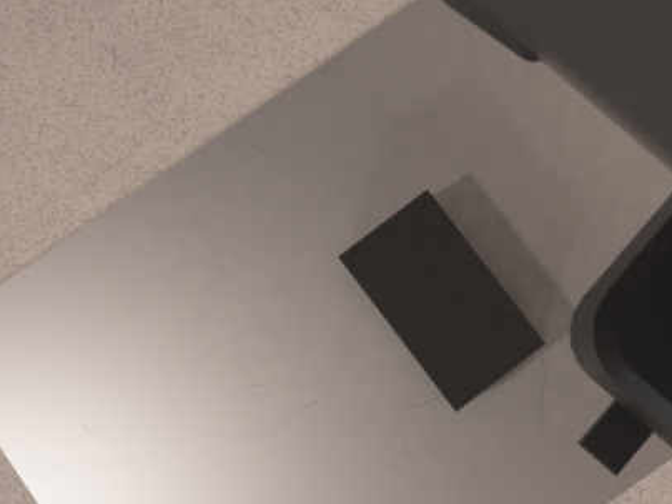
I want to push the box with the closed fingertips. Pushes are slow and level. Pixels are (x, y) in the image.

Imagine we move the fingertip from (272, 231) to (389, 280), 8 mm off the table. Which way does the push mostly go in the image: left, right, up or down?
right

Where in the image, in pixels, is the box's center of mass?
(441, 301)

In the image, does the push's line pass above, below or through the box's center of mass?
Through it

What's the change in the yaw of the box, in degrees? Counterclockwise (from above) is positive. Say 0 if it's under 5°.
0
